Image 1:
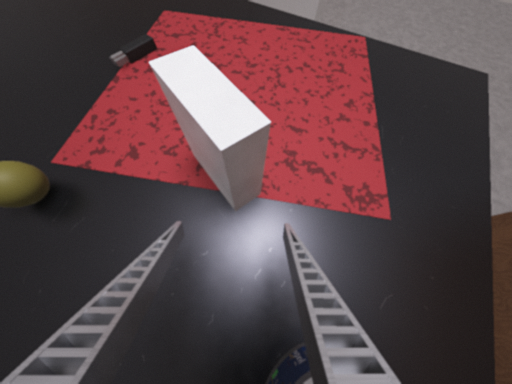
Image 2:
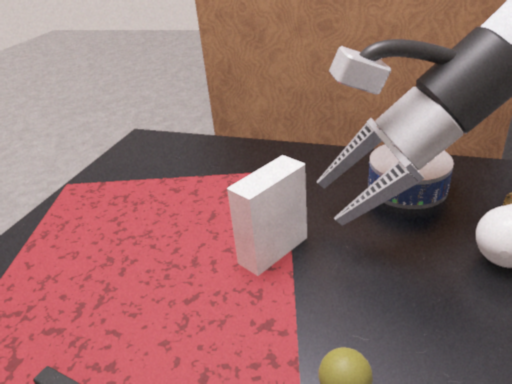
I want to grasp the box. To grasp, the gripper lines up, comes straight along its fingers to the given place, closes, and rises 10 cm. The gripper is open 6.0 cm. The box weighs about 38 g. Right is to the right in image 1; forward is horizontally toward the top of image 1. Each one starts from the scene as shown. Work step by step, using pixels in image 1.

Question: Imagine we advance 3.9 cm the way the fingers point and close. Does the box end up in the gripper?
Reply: Open fingertips: (200, 197) and (276, 199)
Their height above the table: 1.1 cm
Way in: clear.
The fingers overlap it by 1.3 cm from their tips.
They meet a corner or a slope.
That's too steep for friction to hold.
Answer: No.

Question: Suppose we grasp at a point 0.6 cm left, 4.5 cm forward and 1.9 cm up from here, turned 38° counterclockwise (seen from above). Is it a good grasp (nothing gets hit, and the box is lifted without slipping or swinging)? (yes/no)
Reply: Open fingertips: (178, 173) and (263, 125)
Their height above the table: 5.6 cm
Way in: clear.
The fingers overlap it by 3.1 cm from their tips.
Width at the pads: 2.6 cm
Once gripped, the pads press on it head-on.
Weight: about 38 g
Center of mass: (218, 144)
The pads can hold that.
Answer: yes
